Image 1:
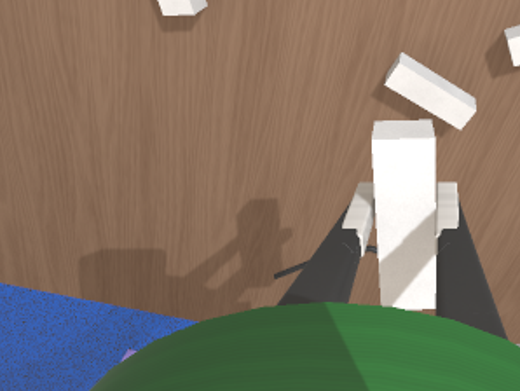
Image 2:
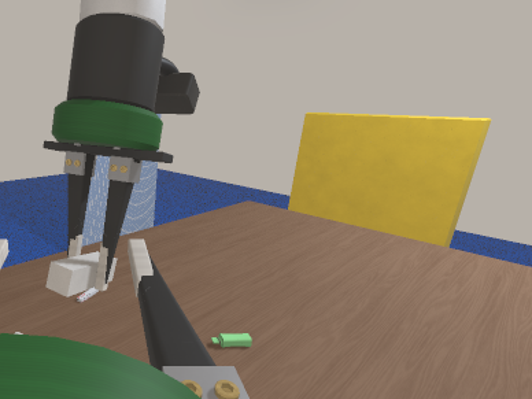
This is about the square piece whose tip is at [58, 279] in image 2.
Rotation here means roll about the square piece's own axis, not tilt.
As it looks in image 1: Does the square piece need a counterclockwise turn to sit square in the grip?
no

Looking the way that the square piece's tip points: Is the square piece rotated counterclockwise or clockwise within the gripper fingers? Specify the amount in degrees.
counterclockwise, 5°
